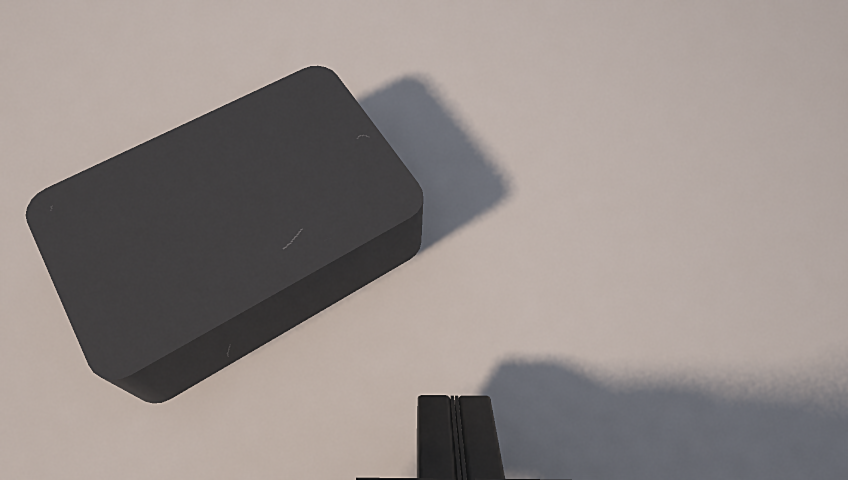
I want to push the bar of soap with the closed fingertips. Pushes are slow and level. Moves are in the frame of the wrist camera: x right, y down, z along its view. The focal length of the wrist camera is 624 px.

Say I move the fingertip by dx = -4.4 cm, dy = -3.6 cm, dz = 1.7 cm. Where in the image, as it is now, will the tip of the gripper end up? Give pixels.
(274, 258)

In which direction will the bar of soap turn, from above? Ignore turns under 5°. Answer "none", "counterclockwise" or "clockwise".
none

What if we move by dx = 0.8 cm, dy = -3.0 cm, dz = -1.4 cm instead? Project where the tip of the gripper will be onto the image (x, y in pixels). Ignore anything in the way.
(493, 291)

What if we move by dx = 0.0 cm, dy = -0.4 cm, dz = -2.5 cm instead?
(459, 437)
